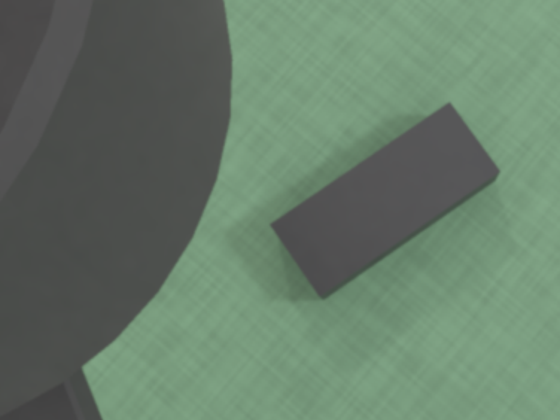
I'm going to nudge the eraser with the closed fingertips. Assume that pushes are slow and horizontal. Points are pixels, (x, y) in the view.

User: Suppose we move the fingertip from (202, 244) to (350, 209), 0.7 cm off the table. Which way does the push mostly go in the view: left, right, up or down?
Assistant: right

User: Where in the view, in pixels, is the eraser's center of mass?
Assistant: (385, 202)

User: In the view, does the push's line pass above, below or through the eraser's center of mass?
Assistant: Through it

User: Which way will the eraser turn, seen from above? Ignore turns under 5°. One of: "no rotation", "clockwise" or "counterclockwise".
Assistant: no rotation
